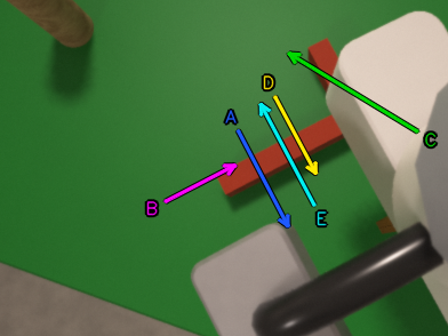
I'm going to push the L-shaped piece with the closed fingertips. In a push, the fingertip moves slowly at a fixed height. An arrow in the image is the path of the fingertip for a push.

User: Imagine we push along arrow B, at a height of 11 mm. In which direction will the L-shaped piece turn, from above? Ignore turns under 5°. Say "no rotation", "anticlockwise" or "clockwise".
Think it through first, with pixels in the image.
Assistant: The push goes from [165, 201] to [234, 165].
In the image, it goes mostly right.
The center of mass is at [306, 127].
The push's line passes through the center of mass.
Pushing right, through the center of mass, slides it with almost no turn.
Answer: no rotation
